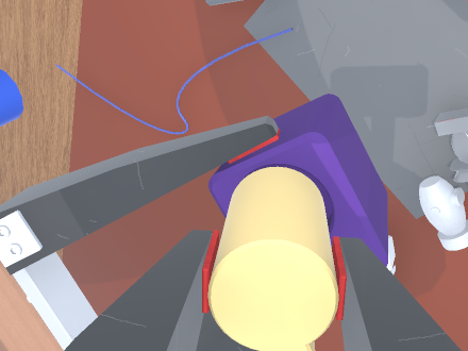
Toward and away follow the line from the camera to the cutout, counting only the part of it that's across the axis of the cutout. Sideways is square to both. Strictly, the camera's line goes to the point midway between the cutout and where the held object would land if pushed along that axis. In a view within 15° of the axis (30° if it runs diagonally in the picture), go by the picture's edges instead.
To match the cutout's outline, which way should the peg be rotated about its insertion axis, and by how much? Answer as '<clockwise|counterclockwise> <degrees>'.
counterclockwise 9
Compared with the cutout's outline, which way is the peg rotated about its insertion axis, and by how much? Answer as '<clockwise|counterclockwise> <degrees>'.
clockwise 9
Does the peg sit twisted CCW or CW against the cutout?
It sits twisted 9° CW.
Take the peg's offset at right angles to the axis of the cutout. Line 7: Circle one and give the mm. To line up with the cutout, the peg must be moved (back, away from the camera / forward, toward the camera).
Back, away from the camera, 2.1 mm
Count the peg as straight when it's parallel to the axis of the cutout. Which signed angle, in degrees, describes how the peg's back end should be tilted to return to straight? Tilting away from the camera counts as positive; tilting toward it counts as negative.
+5°
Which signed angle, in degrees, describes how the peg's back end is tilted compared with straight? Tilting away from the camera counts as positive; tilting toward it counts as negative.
-5°
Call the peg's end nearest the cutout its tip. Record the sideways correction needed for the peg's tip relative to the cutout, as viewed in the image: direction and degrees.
Right, 9°
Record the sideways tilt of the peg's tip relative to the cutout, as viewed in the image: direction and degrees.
Left, 9°
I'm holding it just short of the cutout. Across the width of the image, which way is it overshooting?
To the left.
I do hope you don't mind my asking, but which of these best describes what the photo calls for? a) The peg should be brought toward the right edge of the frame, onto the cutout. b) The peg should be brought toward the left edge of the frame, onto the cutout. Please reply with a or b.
a
